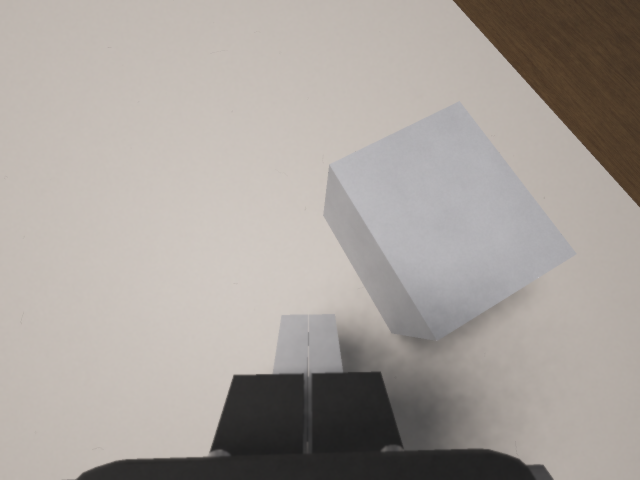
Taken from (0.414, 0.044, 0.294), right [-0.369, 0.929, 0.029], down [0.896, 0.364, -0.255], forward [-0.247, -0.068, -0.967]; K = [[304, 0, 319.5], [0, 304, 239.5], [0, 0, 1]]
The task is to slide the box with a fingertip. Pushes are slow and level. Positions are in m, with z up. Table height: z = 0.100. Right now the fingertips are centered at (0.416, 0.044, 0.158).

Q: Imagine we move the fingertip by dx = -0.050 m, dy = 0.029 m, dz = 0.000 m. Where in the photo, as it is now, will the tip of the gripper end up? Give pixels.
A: (406, 243)

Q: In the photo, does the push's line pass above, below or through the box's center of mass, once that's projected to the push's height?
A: Through it

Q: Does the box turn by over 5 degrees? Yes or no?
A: No

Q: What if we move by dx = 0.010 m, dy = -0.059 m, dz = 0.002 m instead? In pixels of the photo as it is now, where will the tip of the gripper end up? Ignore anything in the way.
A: (171, 293)

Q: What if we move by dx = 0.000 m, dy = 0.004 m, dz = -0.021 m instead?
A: (315, 325)

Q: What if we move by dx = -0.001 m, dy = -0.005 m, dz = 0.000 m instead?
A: (298, 316)

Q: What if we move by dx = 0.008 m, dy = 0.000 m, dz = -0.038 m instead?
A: (303, 336)
